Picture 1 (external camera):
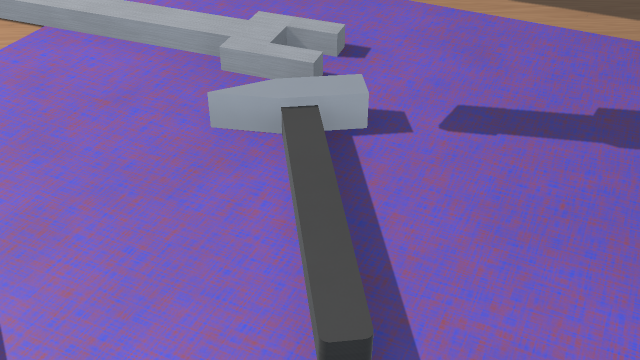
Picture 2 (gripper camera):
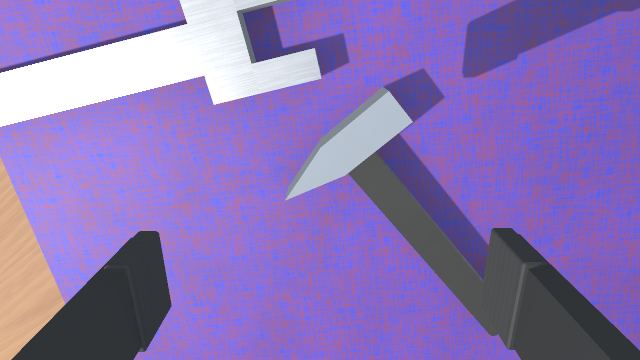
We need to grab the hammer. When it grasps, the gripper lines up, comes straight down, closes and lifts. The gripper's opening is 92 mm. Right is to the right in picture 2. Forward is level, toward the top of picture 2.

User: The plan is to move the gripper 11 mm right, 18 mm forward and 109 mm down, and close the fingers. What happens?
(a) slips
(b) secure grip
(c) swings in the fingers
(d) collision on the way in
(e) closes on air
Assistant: b

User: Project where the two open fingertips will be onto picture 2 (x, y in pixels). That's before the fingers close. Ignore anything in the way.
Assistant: [259, 128] and [429, 126]
